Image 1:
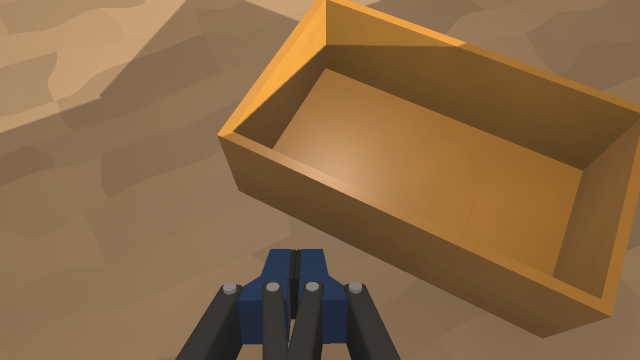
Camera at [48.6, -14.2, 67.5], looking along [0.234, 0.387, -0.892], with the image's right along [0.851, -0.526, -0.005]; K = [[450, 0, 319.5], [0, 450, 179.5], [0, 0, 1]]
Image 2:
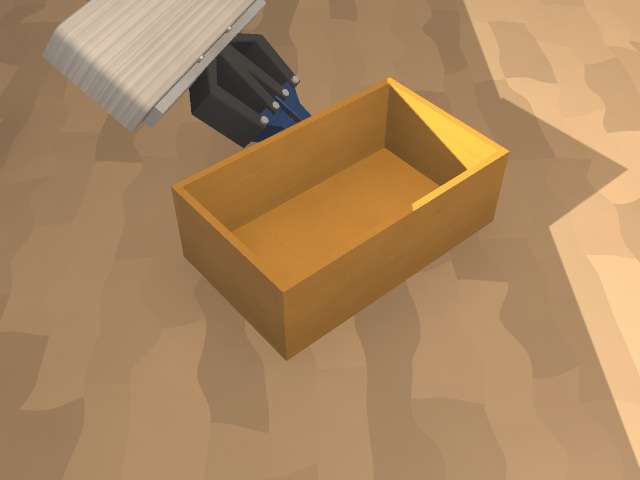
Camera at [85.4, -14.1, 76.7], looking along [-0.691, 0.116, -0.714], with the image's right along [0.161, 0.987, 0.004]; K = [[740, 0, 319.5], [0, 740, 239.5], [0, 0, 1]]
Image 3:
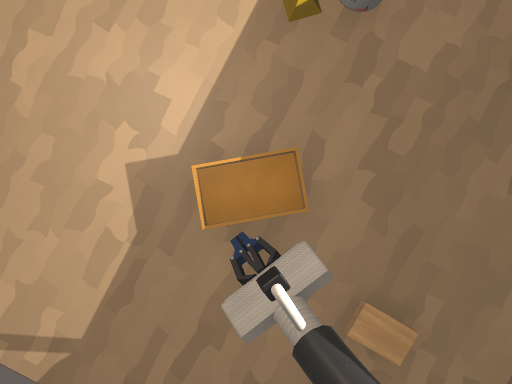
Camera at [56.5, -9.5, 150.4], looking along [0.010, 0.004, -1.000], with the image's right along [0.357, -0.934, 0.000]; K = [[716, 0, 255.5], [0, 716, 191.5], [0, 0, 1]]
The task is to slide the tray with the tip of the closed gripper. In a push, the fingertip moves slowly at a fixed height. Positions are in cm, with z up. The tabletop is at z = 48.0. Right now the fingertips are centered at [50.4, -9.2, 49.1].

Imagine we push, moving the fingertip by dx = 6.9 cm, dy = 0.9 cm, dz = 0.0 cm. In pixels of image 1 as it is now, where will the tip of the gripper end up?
[415, 175]

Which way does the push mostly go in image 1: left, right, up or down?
right

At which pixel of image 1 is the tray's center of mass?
[423, 161]

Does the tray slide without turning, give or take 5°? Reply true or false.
true
